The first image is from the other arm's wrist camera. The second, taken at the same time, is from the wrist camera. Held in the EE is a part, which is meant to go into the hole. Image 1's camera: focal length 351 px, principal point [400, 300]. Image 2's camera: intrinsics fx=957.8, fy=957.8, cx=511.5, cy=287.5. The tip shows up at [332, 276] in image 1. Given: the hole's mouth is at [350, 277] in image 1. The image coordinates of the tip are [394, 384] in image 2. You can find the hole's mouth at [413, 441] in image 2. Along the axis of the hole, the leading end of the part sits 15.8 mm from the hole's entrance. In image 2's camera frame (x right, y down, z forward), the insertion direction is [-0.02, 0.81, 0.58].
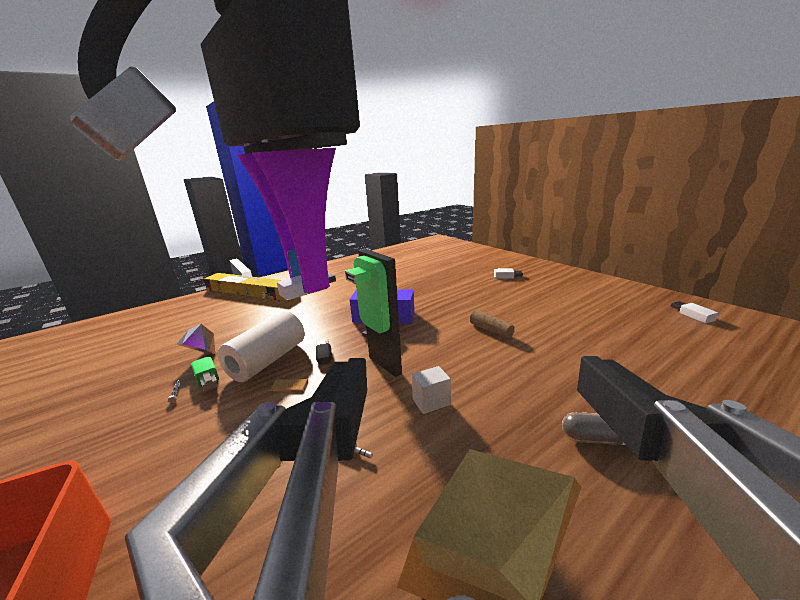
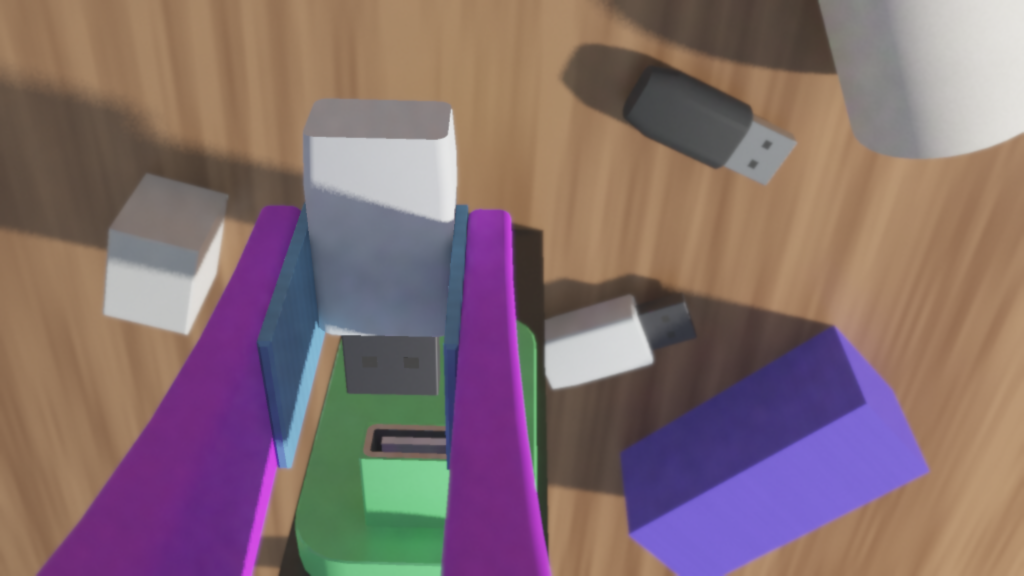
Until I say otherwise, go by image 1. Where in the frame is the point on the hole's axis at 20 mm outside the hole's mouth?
[327, 284]
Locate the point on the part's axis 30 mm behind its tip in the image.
[293, 287]
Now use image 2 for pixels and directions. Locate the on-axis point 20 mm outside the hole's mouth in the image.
[408, 334]
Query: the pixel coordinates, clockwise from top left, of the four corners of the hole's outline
[374, 428], [456, 431], [454, 454], [369, 452]
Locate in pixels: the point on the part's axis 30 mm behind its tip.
[383, 186]
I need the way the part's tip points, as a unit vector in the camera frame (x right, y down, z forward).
[-0.03, 0.82, 0.58]
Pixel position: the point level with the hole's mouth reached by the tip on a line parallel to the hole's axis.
[399, 468]
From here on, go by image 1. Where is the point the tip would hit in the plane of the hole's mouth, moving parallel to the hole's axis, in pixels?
[350, 271]
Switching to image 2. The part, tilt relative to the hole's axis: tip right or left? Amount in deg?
0°
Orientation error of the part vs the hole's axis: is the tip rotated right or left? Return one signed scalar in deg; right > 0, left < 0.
0
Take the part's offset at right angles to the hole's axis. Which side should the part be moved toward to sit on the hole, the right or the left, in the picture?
right
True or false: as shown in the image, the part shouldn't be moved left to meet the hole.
True
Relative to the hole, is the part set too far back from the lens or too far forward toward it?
Too far forward toward the lens, 5.1 mm.
